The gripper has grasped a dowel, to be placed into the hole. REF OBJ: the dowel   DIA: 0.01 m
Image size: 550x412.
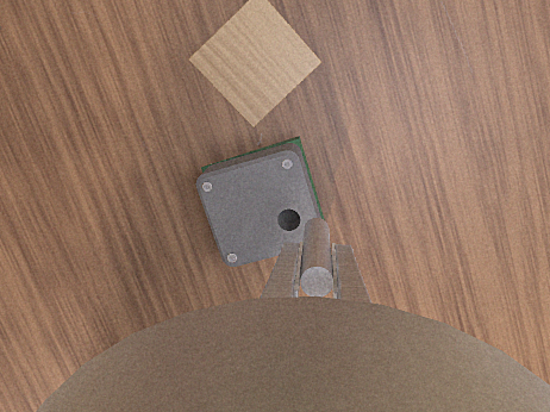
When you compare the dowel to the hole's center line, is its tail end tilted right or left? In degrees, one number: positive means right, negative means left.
1

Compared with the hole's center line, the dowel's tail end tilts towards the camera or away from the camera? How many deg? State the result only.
2° towards

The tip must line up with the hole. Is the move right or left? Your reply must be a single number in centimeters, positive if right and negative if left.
-1.20

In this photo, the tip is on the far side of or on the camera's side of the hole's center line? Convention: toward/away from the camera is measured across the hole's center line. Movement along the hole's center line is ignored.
Camera's side
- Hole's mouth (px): (288, 220)
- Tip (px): (316, 229)
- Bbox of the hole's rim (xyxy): [277, 209, 300, 230]
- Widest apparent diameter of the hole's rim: 23 px
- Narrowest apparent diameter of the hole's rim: 22 px
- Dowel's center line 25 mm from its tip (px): (316, 250)
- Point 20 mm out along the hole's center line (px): (285, 235)
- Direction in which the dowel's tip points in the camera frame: [0.04, -0.23, 0.97]
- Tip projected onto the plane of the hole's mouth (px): (317, 211)
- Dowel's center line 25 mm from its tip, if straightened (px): (315, 252)
